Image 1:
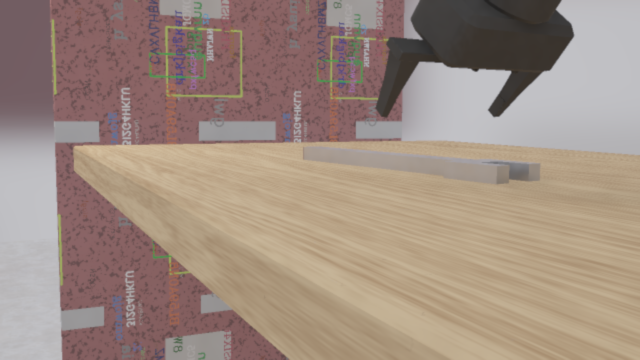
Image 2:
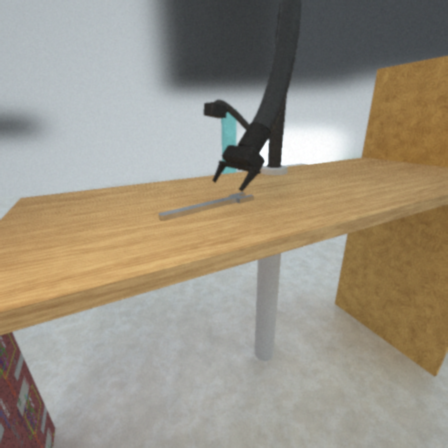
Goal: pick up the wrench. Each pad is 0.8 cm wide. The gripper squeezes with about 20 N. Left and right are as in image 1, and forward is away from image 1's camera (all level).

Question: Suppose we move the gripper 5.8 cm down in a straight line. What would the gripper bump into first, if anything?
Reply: The table
